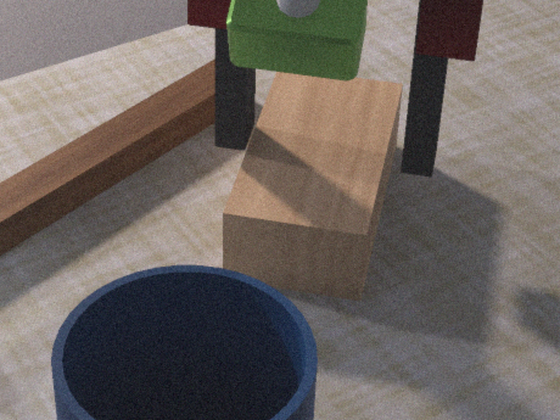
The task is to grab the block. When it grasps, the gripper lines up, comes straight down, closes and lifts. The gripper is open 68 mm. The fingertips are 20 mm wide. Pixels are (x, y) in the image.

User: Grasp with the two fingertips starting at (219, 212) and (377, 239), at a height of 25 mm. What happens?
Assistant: It's held firmly, and lifts cleanly.
